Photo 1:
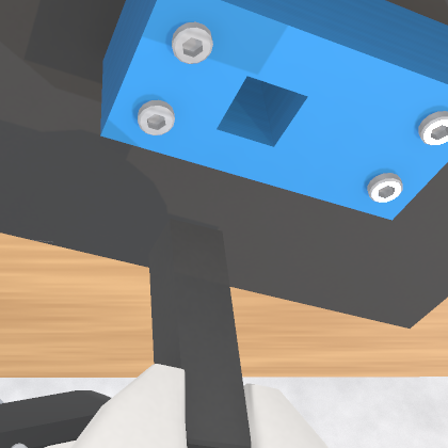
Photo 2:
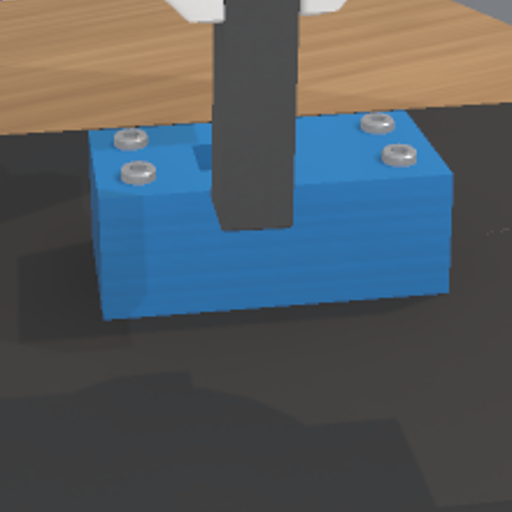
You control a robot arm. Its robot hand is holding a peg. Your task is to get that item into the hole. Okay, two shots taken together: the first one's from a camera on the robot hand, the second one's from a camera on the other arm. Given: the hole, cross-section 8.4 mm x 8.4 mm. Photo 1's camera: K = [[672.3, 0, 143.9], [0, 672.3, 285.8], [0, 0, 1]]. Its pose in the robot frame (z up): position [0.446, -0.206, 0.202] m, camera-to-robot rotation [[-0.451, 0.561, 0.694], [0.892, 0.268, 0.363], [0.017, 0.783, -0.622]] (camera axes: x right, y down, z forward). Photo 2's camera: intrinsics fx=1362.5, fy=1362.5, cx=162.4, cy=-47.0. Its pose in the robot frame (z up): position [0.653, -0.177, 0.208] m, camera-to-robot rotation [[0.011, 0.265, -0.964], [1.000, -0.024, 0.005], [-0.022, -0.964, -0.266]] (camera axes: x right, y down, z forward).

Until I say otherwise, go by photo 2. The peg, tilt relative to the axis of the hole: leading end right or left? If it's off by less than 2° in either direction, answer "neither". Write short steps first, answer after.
Leading end at [250, 215]
20 mm back along its center line: [254, 53]
If it were straight, that would be at [249, 53]
The difference has a component of 4.6 px right
At about 8.92 px/mm, that's 4.6 / 8.92 = 0.5 mm
Its tail end leans asin(0.5 / 20) = 1° that way, so its leading end points left
Final answer: neither
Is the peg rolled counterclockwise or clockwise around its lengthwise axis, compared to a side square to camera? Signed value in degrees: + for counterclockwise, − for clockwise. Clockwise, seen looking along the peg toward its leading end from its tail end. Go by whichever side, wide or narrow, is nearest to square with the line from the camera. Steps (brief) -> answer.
Across its leading end, its midline runs from [219, 216] to [281, 213]
Square to the camera, that would run from [219, 214] to [282, 216]
So it's rolled about 11° counterclockwise
Final answer: 11
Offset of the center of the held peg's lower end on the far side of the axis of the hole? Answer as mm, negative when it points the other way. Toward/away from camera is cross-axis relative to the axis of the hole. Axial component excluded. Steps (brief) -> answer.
Photo 2: leading end at [250, 215], hole at [226, 155]
Photo 1: leading end at [184, 240], hole at [261, 113]
Let g be the gap along the axis, d the offset away from photo 2's camera, and s the offset to the right in photo 2
s ≈ 2.9 mm
In photo 2 it looks -6.9 mm out along the axis: 0.91 g + 0.4 d = -6.9
In photo 1 it looks 15.1 mm out along the axis: 0.62 g - 0.53 d + 0.57 s = 15.1
Solving: g = 2.4 mm, d = -22.6 mm
Final answer: -22.6
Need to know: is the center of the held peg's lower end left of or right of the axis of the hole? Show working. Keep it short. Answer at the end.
Leading end at [250, 215], hole at [226, 155]
Gap along the axis ≈ 2.4 mm
Pushed straight in, it lands at [250, 233]
Its miss has a component of 23.4 px right
Scale that way ≈ 8.03 px/mm
Offset = 23.4 / 8.03 = 2.9 mm
Final answer: right
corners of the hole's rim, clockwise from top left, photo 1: [247, 75], [308, 96], [273, 147], [216, 129]
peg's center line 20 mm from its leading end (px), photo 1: [195, 358]
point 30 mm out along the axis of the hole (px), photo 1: [300, 305]
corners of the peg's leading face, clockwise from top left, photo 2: [215, 202], [275, 199], [288, 228], [224, 231]
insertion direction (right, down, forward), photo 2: [0.02, 0.96, 0.27]
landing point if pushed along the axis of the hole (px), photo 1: [183, 228]
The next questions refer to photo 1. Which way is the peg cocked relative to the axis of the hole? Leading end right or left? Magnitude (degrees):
left, 1°
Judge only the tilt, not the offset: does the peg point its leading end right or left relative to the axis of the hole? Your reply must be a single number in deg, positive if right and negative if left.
-1
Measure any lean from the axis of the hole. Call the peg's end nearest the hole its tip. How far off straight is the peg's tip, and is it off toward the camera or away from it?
2°, toward the camera
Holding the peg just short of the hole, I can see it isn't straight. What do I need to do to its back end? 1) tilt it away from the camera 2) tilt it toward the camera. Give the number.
2
